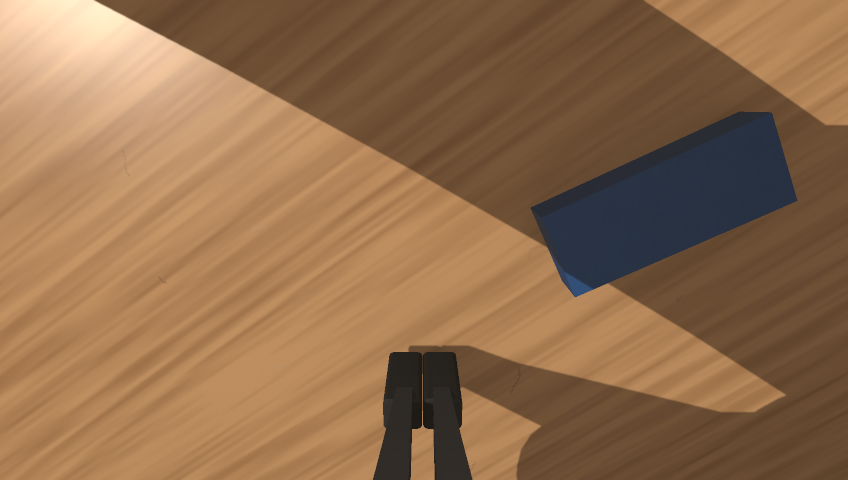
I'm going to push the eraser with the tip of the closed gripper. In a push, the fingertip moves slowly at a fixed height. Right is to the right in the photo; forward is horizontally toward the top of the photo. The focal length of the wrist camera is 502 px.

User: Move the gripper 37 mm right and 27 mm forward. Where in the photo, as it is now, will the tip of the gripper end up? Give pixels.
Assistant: (576, 262)

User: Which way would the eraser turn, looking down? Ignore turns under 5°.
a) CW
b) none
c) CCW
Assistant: b
